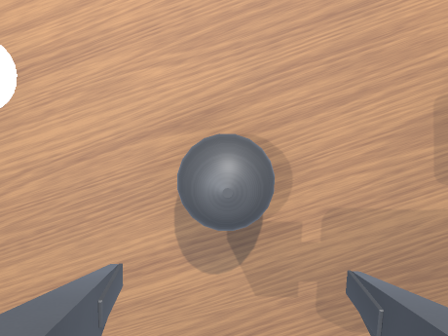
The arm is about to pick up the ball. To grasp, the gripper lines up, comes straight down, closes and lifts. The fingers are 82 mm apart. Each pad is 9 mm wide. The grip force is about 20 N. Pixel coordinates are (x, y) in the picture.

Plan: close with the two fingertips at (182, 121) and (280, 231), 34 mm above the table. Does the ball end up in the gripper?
Yes.
